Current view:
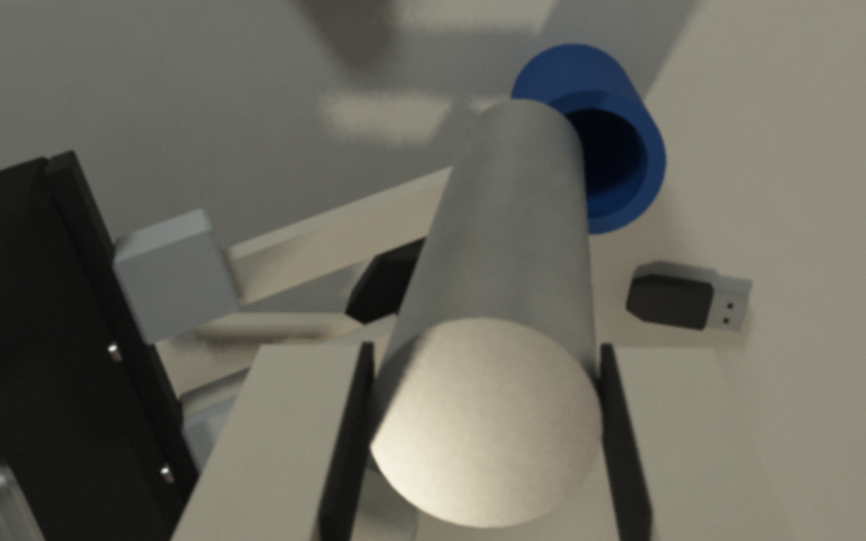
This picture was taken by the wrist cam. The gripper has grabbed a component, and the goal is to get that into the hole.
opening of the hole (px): (590, 164)
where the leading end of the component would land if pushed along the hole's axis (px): (518, 138)
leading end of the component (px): (520, 159)
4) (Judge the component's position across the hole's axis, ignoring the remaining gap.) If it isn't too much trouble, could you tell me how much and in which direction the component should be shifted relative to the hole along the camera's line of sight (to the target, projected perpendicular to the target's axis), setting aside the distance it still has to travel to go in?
10.1 mm away from the camera
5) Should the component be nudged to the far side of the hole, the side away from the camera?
Yes
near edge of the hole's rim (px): (579, 109)
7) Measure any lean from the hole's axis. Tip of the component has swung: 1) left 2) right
2
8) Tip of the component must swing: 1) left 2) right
1
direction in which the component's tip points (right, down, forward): [0.06, -0.29, 0.96]
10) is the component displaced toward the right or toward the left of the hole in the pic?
toward the left
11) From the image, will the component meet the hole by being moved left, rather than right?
No
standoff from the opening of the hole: 17.5 mm
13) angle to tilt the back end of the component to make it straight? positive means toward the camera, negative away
-2°
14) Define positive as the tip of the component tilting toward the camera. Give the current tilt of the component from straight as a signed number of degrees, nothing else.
-2
